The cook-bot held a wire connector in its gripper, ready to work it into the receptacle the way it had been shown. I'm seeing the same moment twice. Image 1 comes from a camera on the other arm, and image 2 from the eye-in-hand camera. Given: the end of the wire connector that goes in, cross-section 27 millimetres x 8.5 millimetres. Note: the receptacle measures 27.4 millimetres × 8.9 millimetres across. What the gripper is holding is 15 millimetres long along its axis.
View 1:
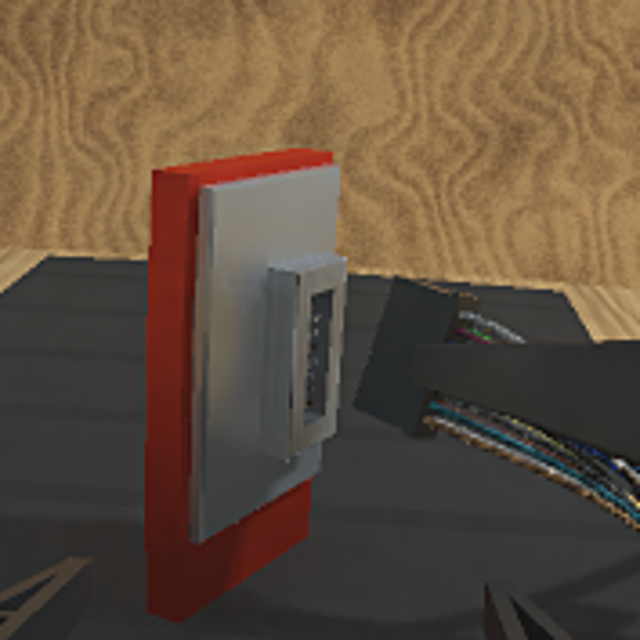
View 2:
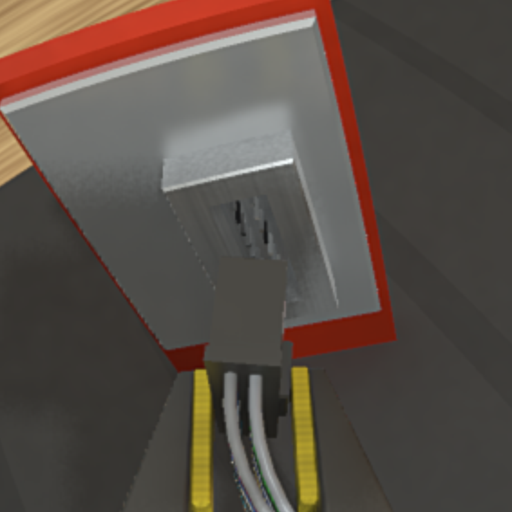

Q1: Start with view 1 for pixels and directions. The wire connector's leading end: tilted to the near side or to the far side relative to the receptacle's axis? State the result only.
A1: far side
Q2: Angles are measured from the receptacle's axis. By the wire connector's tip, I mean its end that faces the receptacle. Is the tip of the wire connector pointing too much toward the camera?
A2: No
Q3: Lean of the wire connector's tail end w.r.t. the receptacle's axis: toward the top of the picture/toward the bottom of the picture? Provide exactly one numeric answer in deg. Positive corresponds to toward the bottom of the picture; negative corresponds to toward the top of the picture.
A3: 9
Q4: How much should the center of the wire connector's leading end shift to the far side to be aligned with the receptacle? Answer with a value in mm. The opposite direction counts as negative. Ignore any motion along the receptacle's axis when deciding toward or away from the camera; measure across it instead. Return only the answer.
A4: 1.7
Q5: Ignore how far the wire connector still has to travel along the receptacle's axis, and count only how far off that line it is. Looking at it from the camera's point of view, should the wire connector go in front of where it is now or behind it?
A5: behind
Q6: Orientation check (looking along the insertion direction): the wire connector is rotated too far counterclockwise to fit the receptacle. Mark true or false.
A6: False
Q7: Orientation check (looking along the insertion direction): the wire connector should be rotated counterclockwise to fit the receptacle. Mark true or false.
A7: True
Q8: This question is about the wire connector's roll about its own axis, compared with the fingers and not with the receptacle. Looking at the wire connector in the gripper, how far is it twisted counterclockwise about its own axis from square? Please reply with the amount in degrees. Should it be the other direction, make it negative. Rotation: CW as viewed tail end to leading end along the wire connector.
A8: 0
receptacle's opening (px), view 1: [318, 357]
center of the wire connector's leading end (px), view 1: [384, 342]
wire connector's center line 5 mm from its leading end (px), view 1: [404, 351]
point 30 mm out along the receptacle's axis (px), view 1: [454, 388]
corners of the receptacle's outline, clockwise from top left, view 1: [311, 295], [334, 287], [325, 416], [303, 427]
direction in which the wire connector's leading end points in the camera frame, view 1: [-0.80, -0.38, 0.46]
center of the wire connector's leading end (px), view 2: [255, 306]
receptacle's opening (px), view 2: [260, 257]
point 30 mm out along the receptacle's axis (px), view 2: [270, 422]
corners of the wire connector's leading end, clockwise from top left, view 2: [220, 254], [287, 259], [282, 348], [230, 344]
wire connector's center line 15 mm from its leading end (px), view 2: [245, 404]
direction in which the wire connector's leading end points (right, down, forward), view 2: [0.09, -0.90, 0.42]
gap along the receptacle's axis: 14.2 mm
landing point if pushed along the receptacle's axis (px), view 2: [251, 233]
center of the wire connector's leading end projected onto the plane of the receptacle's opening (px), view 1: [320, 329]
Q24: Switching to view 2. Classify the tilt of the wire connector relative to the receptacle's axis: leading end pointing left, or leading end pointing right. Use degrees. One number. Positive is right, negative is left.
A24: 8
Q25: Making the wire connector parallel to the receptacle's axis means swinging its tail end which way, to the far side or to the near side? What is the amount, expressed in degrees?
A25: near side, 8°
